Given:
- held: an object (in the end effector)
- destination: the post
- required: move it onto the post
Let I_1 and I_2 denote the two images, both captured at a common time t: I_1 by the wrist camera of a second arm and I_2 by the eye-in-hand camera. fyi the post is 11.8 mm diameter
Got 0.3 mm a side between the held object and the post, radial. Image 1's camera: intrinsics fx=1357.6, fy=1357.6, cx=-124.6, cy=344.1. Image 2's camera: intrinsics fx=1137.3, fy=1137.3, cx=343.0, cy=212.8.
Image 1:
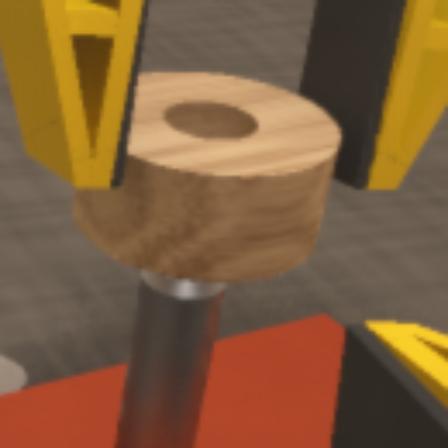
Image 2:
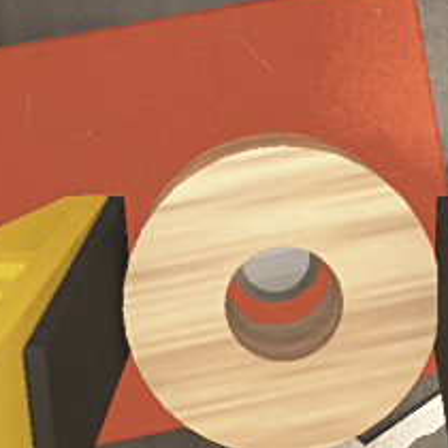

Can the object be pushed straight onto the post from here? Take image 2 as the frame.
Yes. It's lined up and straight, so guide it straight on.
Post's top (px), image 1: x=185, y=266
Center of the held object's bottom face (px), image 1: x=192, y=221
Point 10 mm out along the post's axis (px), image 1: x=196, y=202
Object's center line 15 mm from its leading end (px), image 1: x=210, y=120
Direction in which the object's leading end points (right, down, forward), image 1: [-0.03, 0.83, 0.55]
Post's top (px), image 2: x=275, y=258
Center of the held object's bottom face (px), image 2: x=277, y=273
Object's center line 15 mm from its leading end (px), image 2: x=284, y=304
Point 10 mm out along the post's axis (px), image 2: x=279, y=276
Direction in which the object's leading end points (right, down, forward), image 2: [-0.10, -0.17, 0.98]
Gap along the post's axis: 6.9 mm
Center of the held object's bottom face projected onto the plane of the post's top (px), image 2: x=274, y=260
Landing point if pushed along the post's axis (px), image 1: x=185, y=265
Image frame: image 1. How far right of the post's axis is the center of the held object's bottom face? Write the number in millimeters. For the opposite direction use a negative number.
-0.1
